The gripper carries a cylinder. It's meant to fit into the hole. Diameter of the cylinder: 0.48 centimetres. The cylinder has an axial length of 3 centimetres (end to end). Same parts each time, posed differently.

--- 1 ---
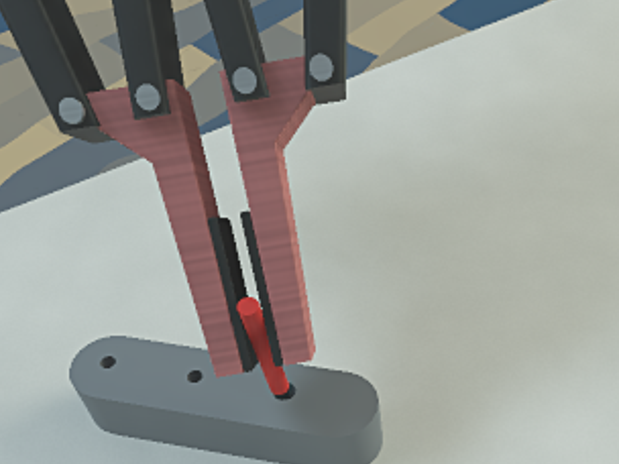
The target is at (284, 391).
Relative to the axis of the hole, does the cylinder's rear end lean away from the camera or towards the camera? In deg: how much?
5.1° towards
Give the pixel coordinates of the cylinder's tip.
(279, 386)
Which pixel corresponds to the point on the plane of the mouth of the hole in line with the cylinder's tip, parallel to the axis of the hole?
(285, 409)

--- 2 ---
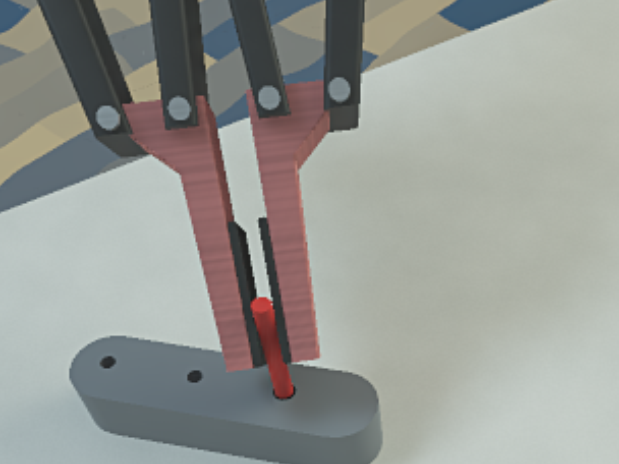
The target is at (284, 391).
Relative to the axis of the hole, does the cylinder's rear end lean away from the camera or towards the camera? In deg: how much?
0.0°
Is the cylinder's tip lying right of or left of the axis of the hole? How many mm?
0.0 mm
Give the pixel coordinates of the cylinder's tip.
(284, 390)
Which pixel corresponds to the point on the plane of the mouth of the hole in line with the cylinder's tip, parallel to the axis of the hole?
(284, 391)

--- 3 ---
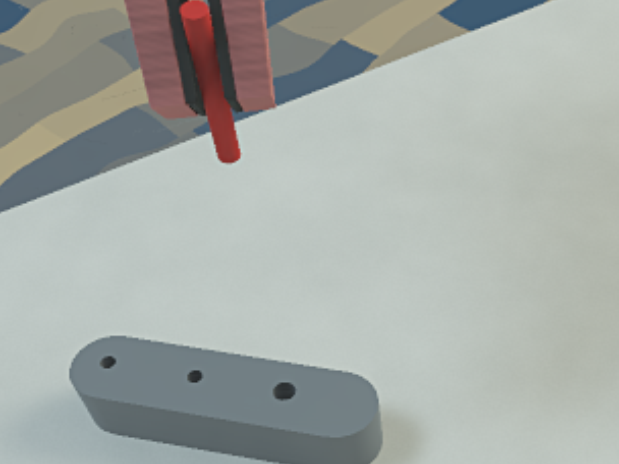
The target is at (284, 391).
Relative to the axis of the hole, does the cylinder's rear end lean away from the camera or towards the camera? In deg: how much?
7.0° towards
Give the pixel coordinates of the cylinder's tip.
(229, 154)
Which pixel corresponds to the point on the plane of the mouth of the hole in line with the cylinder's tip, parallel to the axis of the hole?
(281, 360)
